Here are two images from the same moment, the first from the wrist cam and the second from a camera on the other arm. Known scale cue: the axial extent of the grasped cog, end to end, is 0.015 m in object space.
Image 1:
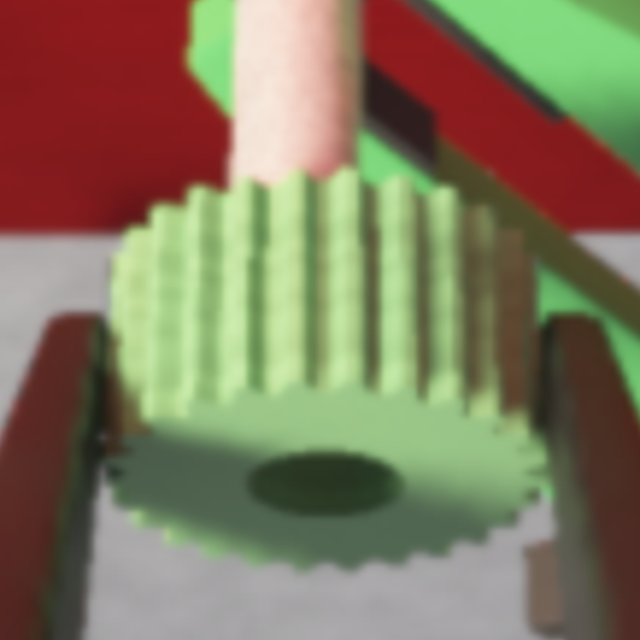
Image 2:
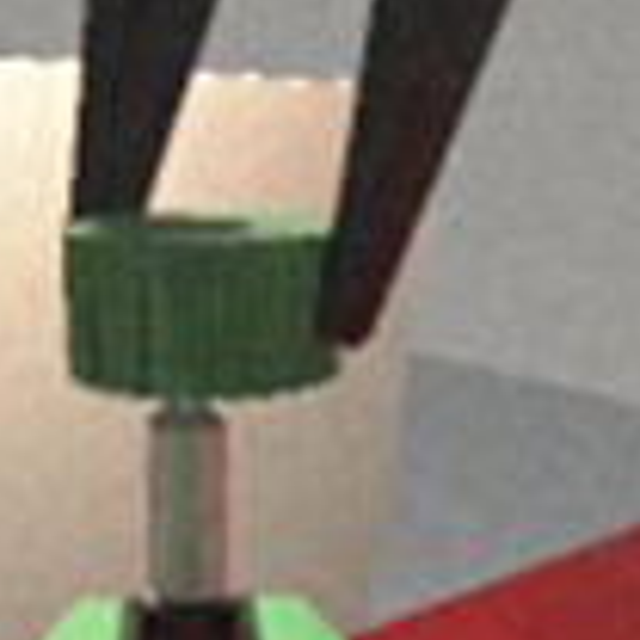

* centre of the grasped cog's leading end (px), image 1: (325, 283)
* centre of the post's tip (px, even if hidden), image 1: (297, 234)
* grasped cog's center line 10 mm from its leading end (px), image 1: (325, 416)
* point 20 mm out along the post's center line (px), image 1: (294, 501)
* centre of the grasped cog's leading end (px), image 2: (203, 371)
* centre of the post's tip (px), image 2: (185, 409)
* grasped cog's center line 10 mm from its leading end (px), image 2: (202, 274)
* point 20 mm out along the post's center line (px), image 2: (182, 214)
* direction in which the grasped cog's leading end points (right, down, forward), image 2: [0.02, 0.92, 0.38]
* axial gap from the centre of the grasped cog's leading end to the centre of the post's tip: 4 mm
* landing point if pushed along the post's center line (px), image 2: (204, 410)
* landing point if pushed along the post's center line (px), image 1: (325, 229)
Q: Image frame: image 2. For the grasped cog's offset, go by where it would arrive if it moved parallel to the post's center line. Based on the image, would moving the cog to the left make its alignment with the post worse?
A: No
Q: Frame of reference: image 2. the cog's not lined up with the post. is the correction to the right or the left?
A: to the left
